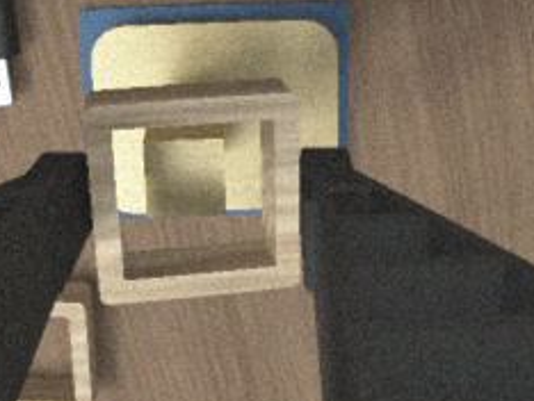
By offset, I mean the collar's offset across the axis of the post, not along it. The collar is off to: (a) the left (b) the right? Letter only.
b
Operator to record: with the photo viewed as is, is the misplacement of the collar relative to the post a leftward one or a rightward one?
Rightward
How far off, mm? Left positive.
-0.8 mm
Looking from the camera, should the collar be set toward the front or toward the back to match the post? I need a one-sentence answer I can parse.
It should be set toward the back.
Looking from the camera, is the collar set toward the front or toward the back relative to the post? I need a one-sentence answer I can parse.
It is set toward the front.
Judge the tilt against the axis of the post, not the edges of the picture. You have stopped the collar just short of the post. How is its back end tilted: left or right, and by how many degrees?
Right, 8.2°
